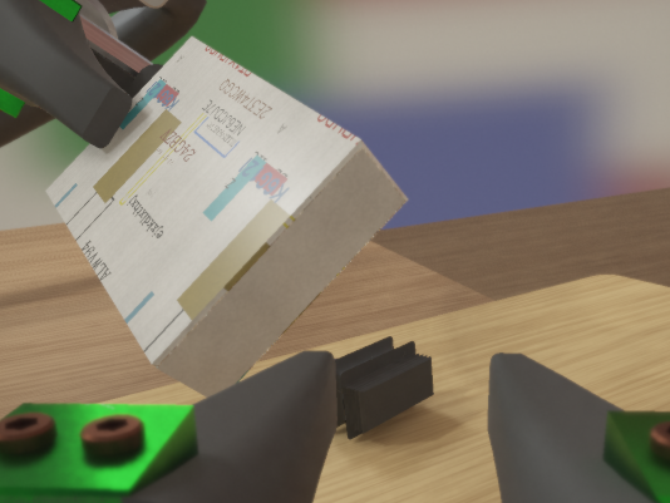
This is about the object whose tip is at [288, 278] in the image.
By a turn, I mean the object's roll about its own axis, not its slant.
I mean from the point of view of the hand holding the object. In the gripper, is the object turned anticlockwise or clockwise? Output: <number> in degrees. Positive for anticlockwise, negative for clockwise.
+11

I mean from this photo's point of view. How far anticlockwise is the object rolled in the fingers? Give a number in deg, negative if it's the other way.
-11

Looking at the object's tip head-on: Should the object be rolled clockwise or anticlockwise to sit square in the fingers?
Anticlockwise
